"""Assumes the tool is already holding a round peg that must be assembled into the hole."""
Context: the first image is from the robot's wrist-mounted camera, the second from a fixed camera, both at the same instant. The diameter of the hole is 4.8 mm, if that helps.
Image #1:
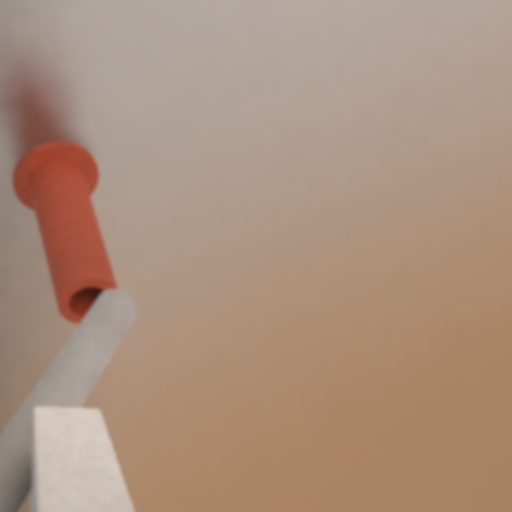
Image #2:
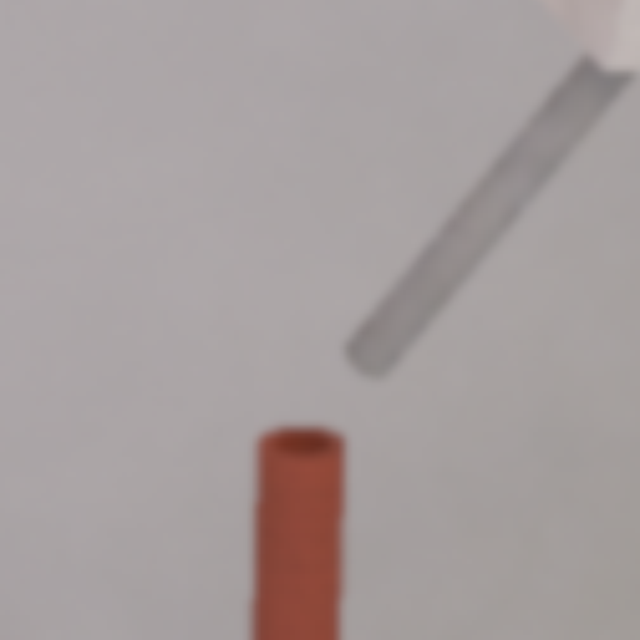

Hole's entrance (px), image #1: [88, 301]
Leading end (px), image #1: [117, 306]
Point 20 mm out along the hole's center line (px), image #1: [125, 438]
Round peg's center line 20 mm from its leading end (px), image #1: [66, 383]
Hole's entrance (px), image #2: [301, 443]
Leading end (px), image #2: [363, 363]
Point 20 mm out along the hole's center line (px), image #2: [308, 219]
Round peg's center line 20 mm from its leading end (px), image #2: [509, 186]
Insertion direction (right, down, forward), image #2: [-0.07, 0.96, 0.25]
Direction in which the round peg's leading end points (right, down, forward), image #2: [-0.63, 0.75, 0.21]
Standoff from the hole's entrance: 10.7 mm
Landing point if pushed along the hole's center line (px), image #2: [359, 484]
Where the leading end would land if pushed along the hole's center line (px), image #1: [97, 238]

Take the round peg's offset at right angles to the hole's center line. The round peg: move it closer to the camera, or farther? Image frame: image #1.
Farther

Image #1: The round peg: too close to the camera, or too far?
Too close

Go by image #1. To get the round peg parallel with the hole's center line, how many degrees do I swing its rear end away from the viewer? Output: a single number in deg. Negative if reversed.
+30

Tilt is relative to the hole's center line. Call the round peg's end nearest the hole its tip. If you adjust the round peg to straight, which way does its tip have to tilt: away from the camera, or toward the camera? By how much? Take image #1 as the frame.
Toward the camera, 30 degrees

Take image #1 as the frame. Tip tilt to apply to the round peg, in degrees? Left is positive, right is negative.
+19°

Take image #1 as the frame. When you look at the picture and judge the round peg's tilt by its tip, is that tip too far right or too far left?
The tip is too far right.

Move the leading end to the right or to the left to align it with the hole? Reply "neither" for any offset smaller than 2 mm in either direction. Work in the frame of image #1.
Left

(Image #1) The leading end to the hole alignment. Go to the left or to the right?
Left

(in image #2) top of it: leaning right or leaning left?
right

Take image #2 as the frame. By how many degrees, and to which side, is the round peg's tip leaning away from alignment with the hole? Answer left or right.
34 degrees, left
